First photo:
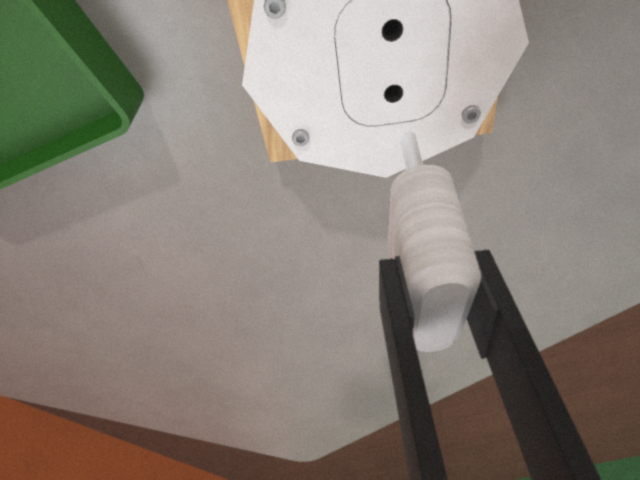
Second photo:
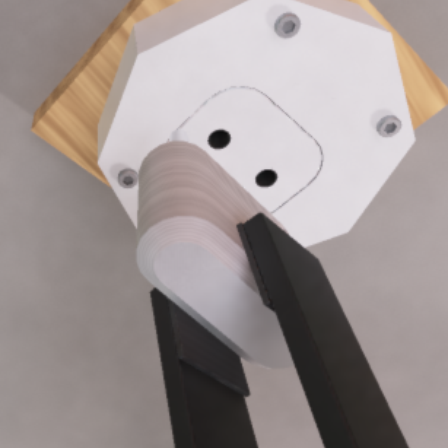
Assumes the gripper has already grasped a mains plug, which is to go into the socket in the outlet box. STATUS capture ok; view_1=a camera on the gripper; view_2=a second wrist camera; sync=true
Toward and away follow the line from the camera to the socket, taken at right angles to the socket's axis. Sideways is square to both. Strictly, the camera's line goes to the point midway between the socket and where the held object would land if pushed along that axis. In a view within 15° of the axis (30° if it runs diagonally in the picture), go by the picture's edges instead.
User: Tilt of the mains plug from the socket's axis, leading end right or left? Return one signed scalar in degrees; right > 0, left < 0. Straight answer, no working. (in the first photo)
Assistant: 3
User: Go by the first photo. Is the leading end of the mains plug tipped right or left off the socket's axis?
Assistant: right
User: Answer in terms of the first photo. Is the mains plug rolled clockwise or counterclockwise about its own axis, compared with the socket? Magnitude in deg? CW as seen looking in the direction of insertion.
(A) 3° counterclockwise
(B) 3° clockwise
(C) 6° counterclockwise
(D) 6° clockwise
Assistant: B
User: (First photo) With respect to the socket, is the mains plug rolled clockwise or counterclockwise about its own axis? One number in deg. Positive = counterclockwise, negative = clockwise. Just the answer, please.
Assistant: -3
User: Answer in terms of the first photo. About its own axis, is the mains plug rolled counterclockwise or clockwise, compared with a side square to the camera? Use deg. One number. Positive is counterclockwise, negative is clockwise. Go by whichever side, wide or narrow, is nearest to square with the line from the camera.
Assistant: -12
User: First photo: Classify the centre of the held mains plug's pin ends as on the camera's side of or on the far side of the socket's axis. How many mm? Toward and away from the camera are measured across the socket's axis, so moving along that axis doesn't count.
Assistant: 18 mm to the far side
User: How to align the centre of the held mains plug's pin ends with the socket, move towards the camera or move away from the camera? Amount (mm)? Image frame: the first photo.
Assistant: 18 mm towards
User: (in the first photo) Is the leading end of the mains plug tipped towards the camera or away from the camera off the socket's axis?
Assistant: towards
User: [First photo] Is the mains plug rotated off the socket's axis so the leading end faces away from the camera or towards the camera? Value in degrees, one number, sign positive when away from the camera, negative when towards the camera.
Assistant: -6
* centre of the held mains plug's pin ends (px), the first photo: x=405, y=163
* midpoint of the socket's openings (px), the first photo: x=393, y=63
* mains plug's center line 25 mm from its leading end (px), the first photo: x=419, y=230
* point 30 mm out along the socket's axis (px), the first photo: x=410, y=116
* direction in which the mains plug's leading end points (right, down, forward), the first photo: [-0.03, -0.79, 0.62]
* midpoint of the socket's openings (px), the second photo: x=243, y=159
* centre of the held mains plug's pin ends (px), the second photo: x=207, y=164
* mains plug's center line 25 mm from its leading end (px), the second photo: x=218, y=222
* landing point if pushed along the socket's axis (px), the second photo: x=194, y=118
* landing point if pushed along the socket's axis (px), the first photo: x=393, y=121
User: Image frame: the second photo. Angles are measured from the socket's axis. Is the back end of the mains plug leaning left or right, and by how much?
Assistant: Left, 2°
